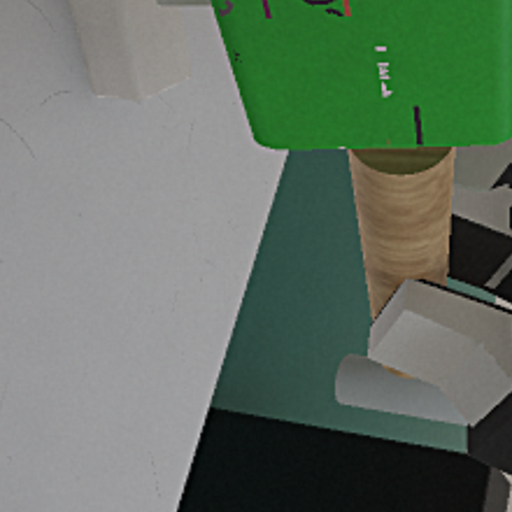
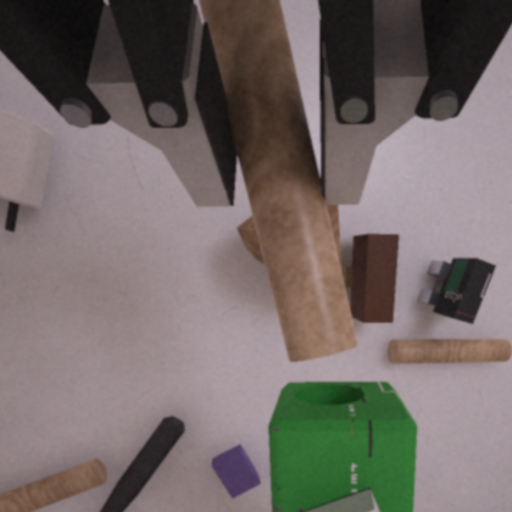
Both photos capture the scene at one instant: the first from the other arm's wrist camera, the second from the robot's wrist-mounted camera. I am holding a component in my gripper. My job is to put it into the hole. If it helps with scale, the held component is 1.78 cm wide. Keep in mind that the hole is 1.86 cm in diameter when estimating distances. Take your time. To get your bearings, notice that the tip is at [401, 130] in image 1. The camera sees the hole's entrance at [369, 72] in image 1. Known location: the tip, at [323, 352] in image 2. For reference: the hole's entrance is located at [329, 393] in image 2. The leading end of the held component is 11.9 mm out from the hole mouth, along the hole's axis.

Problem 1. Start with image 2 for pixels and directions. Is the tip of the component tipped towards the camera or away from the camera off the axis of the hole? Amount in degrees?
towards, 5°
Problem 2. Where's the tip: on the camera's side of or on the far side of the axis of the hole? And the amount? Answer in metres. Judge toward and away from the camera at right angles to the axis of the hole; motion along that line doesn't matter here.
camera's side, 0.0034 m
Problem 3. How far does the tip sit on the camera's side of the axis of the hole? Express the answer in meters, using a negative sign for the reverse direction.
0.0034
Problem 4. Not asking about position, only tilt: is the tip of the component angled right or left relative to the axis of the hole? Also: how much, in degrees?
right, 13°
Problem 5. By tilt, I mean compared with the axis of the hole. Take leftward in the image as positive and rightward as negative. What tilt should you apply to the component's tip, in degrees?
13°
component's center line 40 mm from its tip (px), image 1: [406, 253]
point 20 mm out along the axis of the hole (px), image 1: [385, 175]
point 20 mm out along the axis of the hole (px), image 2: [329, 318]
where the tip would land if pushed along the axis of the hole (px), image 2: [323, 397]
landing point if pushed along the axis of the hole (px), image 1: [393, 65]
